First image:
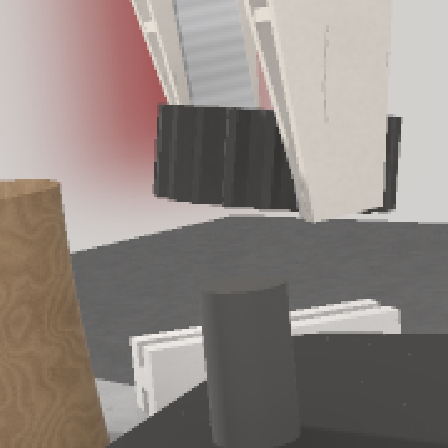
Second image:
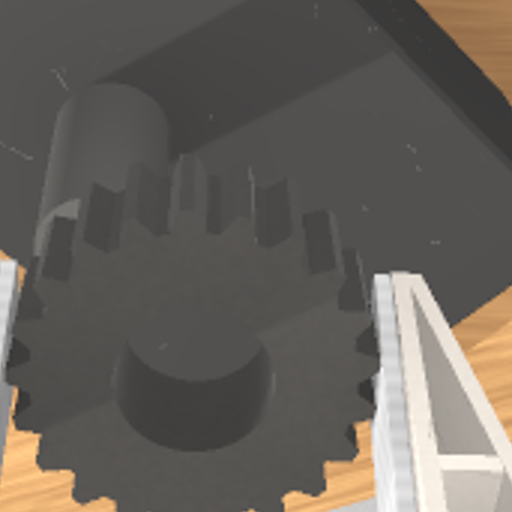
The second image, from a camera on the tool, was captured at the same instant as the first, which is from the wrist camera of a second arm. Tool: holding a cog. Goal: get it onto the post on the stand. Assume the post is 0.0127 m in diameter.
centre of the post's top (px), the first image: (241, 283)
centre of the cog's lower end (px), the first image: (272, 201)
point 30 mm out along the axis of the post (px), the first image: (221, 71)
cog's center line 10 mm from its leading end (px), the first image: (277, 126)
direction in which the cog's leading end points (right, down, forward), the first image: [-0.05, 0.99, 0.10]
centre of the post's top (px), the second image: (98, 250)
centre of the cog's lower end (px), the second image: (196, 315)
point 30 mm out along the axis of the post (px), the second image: (72, 457)
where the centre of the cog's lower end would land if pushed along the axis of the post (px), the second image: (198, 239)
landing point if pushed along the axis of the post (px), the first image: (281, 292)

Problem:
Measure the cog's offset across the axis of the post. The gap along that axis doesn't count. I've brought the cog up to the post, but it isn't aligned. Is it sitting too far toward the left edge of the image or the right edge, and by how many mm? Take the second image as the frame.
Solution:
The right edge, 10 mm

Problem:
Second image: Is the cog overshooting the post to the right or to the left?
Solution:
right

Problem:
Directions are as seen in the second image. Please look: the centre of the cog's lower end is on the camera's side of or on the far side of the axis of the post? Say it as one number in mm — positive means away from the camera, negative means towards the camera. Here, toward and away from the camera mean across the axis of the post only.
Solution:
-2

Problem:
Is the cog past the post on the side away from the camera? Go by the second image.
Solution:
No

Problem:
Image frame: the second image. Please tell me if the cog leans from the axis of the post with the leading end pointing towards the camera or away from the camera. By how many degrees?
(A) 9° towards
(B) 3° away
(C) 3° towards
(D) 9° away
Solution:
D

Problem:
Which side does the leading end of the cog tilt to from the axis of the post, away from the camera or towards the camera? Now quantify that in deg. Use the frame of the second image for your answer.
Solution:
9° away

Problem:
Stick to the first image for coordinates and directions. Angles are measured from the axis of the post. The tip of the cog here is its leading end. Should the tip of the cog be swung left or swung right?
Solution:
It should be swung right.

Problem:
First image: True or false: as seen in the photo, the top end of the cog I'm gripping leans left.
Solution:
False

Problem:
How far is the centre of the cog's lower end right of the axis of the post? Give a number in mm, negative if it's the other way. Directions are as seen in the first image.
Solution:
5

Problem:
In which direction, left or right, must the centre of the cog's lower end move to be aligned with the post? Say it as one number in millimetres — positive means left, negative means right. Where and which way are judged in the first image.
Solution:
5
